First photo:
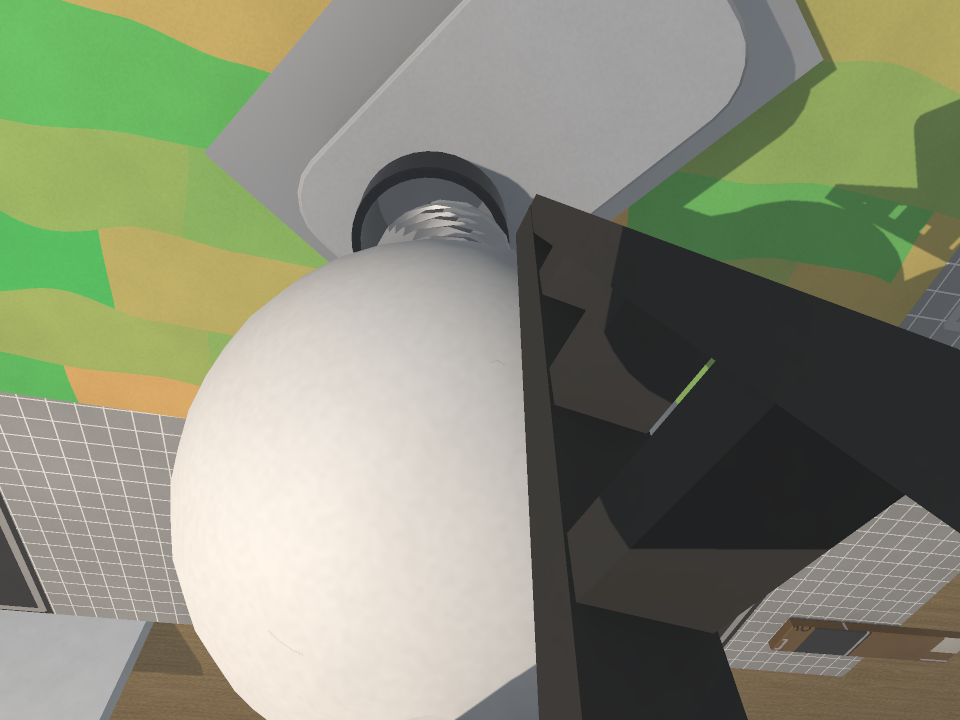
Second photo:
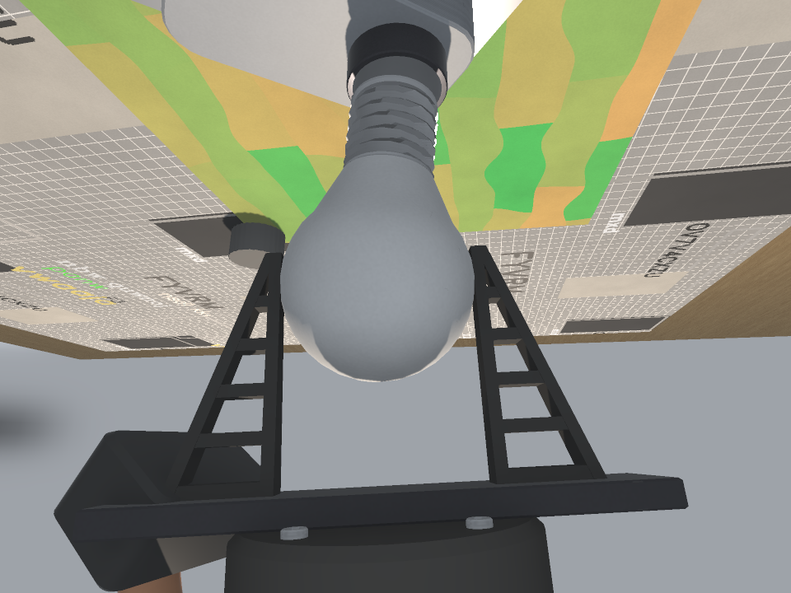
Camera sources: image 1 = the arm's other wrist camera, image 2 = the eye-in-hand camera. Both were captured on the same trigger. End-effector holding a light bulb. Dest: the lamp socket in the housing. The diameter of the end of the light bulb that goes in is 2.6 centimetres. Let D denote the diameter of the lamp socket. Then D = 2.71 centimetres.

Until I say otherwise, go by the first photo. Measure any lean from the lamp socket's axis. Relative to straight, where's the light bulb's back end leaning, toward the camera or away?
It's leaning toward the camera.
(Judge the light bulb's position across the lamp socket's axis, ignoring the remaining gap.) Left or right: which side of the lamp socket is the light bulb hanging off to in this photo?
right
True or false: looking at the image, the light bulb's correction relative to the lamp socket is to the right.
False
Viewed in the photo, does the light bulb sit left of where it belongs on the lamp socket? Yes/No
No
